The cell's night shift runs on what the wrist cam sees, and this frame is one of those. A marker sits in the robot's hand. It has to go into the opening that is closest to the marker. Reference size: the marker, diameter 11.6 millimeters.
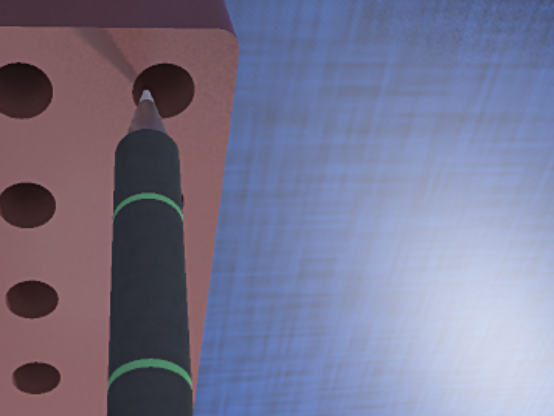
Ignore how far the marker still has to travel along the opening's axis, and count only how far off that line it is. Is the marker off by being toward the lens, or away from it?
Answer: Toward the lens, 0.7 mm.
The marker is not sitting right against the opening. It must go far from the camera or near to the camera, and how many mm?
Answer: Far from the camera, by 0.7 mm.
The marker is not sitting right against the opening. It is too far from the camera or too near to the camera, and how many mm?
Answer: Too near to the camera, by 0.7 mm.
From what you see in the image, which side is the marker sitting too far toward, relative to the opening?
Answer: The left
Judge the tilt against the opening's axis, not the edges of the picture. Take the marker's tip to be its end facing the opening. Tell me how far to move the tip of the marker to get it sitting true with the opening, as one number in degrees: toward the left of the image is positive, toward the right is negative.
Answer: 5°
